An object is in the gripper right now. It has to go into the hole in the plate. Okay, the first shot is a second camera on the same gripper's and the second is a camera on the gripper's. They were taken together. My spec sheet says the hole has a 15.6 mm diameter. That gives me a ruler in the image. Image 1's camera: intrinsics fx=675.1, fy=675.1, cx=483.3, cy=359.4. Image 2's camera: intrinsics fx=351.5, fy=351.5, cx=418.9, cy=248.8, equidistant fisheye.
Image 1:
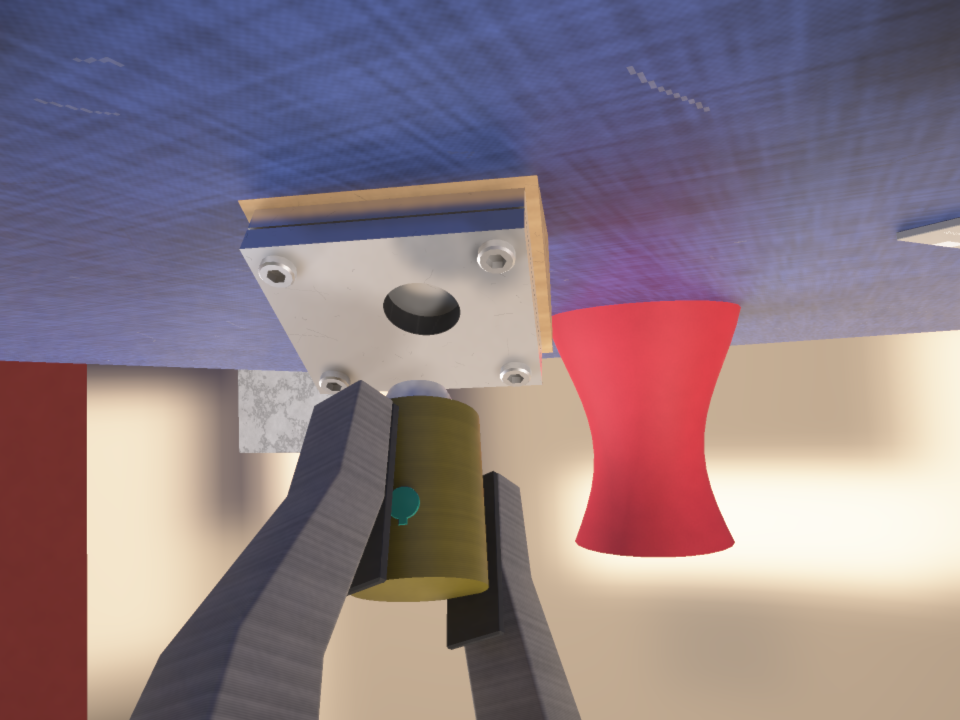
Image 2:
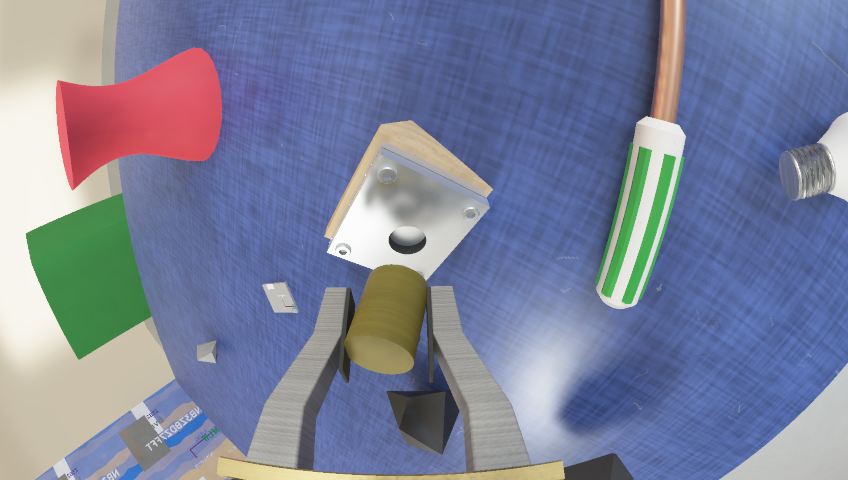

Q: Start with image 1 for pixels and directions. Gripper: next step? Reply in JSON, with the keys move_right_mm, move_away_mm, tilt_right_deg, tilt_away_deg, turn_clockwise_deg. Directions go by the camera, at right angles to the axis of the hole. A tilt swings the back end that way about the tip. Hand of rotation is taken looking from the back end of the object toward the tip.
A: {"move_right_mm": -1.3, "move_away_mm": -1.6, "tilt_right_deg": -7, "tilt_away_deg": -9, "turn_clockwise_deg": 0}
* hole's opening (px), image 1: (421,310)
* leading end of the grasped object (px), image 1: (417,392)
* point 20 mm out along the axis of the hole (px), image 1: (410,391)
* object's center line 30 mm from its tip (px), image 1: (419,557)
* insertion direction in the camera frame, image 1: [0.05, -0.79, 0.62]
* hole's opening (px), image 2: (407,240)
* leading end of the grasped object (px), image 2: (401,275)
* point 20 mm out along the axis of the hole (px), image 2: (407,277)
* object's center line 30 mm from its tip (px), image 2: (382,342)
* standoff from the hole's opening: 18.9 mm
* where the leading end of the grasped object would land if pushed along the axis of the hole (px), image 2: (402,240)
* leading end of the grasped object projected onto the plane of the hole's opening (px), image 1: (427,316)

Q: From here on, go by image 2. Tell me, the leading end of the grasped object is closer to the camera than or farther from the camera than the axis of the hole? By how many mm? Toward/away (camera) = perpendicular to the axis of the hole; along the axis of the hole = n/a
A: closer, 0.2 mm

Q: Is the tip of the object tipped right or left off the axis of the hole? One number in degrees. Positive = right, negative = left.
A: +11

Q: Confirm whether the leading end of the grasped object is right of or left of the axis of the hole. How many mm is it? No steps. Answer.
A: left, 2.1 mm

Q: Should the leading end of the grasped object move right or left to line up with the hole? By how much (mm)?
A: right, 2.1 mm
